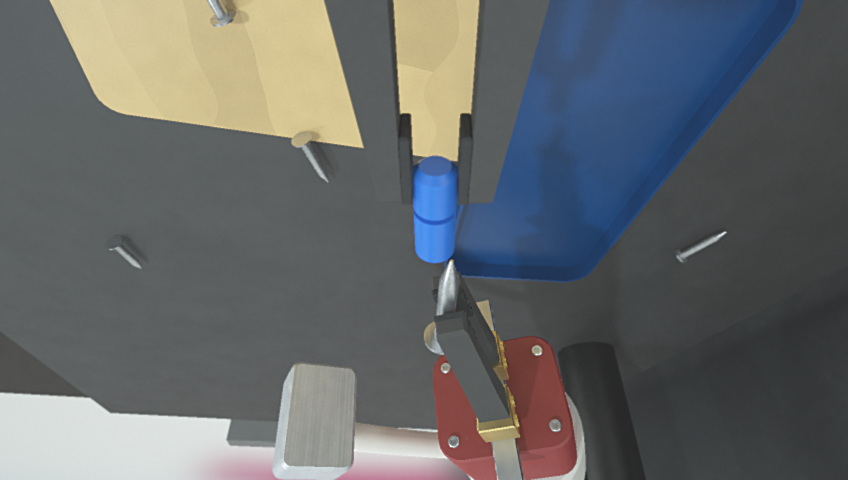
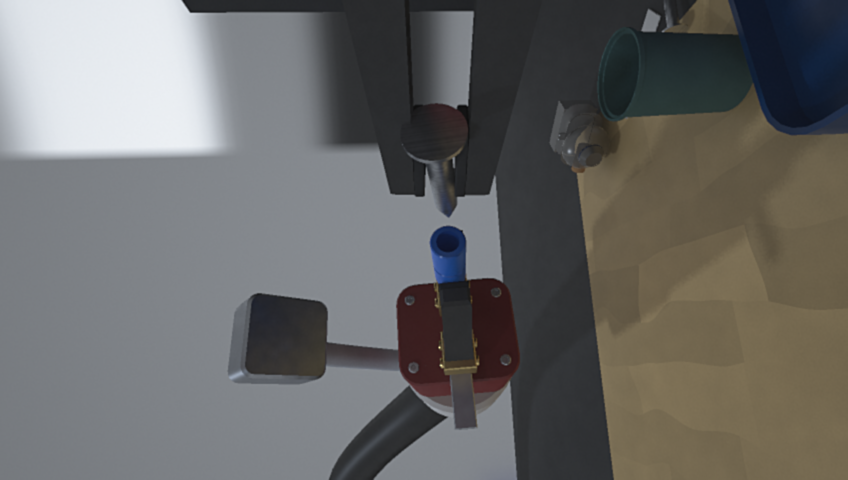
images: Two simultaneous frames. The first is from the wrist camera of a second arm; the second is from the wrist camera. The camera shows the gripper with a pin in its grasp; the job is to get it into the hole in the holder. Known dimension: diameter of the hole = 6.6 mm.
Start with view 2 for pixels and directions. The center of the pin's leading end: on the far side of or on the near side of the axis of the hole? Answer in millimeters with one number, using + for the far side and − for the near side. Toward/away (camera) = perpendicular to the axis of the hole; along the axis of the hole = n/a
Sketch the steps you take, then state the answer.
View 2: tip at [448, 216], hole at [447, 241]
View 1: tip at [451, 260], hole at [434, 248]
Let g be the gap along the axis, d the offset away from view 2's camera, and s the offset to the right in view 2
s ≈ 0.7 mm
In view 2 it looks 6.8 mm out along the axis: 0.4 g + 0.92 d - 0.01 s = 6.8
In view 1 it looks 3.4 mm out along the axis: 0.64 g - 0.02 d - 0.76 s = 3.4
Solving: g = 6.3 mm, d = 4.7 mm
Answer: 4.7

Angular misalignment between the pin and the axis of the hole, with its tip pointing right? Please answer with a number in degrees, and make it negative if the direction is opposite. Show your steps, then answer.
Tip at [448, 216]
30 mm back along its center line: [438, 157]
If it were straight, that would be at [444, 151]
The difference has a component of 6.6 px left
At about 4.78 px/mm, that's 6.6 / 4.78 = 1.4 mm
Its back end leans asin(1.4 / 30) = 3° that way, so its tip points right
Answer: 3

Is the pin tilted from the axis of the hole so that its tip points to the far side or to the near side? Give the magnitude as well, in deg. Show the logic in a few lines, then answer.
If it were straight, the pin would be seen about 27° from end-on
It's seen about 24° from end-on
Its back end leans 27 - 24 = 3° to the near side, so its tip points to the far side
Answer: 3 degrees to the far side

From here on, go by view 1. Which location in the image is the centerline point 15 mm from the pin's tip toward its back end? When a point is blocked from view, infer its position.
[447, 293]

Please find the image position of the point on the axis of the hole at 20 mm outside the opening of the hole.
[434, 291]

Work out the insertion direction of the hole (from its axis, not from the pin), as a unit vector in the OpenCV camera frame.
[-0.01, -0.66, -0.75]

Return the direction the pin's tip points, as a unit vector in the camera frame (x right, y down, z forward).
[0.03, -0.69, -0.72]

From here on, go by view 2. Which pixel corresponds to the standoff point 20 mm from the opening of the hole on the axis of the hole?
[445, 207]

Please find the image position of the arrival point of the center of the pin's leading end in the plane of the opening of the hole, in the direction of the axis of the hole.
[449, 226]

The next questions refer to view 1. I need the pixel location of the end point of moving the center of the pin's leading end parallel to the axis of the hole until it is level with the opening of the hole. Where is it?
[452, 246]
